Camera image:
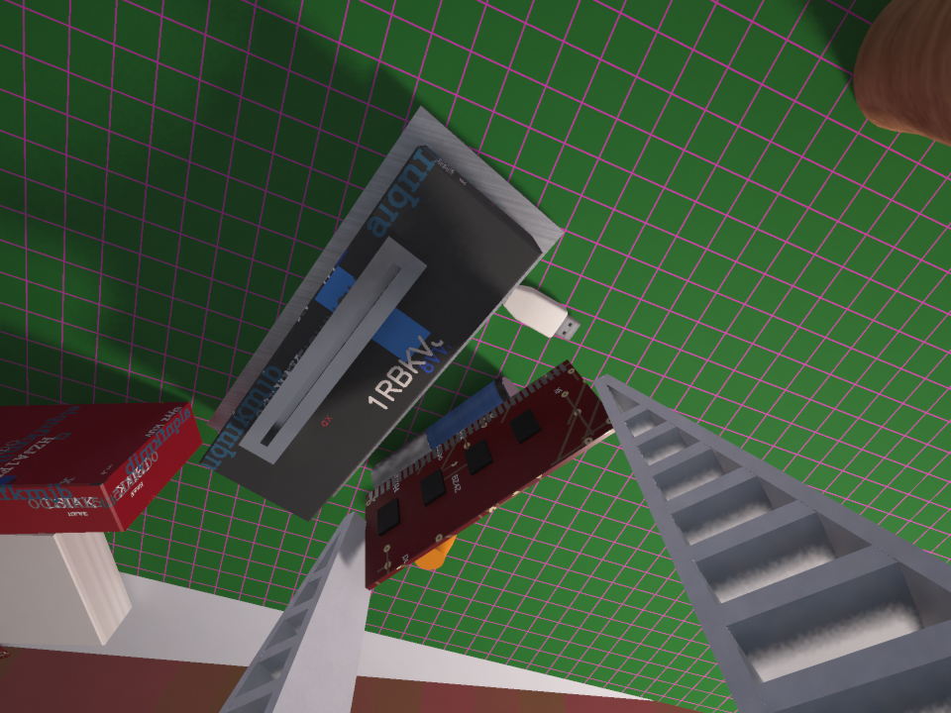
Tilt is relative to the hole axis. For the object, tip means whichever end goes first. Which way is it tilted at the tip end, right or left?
left
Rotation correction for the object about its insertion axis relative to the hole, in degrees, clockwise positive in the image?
-17
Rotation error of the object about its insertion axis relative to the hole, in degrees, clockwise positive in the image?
+17
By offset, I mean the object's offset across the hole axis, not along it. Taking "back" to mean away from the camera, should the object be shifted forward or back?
forward
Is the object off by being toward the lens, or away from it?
Away from the lens, 5.0 mm.
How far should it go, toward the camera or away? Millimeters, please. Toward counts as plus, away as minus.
+5.0 mm
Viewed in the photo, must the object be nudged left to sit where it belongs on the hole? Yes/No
Yes
